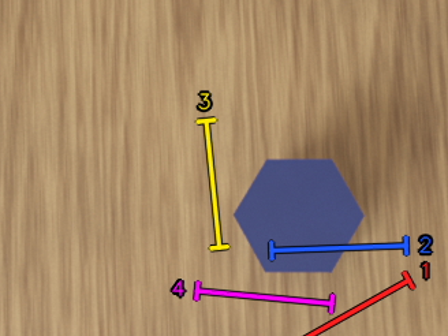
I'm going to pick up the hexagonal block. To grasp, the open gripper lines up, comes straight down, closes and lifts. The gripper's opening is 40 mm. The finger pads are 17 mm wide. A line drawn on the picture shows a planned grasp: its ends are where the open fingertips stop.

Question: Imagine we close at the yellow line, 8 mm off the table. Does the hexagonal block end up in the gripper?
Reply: No
